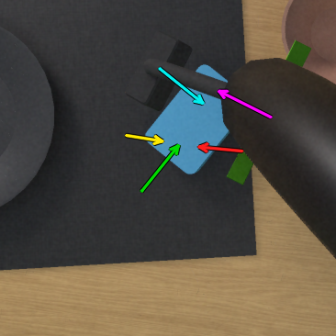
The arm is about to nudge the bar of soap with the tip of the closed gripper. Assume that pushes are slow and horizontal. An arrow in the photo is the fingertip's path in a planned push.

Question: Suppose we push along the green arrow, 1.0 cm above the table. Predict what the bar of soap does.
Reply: It slides along with almost no turn.
